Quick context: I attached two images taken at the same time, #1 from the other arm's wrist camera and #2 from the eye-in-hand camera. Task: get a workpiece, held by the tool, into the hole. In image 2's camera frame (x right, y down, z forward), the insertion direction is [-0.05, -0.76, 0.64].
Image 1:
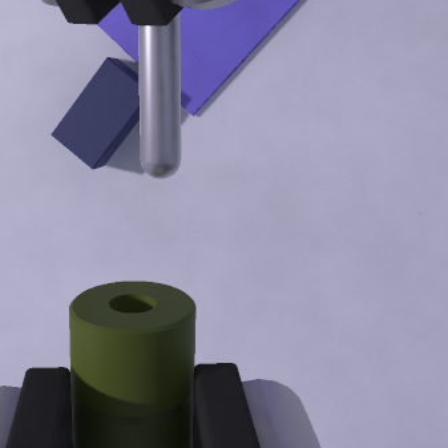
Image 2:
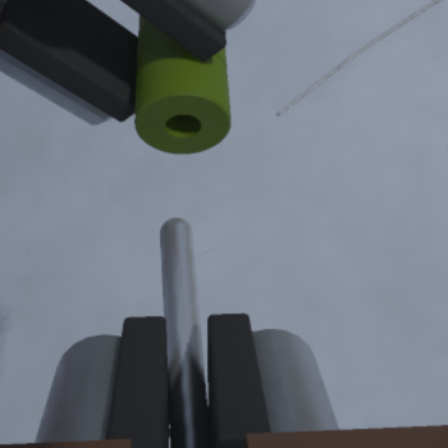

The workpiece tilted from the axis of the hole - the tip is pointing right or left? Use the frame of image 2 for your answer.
Left

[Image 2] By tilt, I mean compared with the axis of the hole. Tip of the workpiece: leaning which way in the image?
Left

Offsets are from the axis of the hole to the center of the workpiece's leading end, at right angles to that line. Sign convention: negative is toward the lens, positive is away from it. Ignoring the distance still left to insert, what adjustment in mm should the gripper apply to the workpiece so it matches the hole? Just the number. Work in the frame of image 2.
-3.6

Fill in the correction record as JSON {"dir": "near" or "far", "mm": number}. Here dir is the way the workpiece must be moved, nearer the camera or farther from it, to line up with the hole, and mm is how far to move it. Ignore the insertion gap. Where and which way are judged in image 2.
{"dir": "near", "mm": 3.6}

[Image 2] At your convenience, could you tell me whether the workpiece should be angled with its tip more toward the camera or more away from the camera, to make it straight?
Away

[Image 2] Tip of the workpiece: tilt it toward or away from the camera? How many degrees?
Away, 2°
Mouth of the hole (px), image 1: (132, 303)
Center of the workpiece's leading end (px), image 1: (161, 178)
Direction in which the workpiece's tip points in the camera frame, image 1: [0.01, 0.99, 0.17]
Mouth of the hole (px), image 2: (183, 126)
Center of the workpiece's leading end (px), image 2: (175, 219)
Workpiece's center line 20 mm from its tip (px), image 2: (183, 345)
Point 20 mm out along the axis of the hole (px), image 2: (185, 229)
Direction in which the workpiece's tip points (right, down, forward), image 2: [-0.10, -0.78, 0.62]
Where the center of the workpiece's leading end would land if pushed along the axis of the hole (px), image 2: (174, 139)
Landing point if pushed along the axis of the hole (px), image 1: (160, 298)
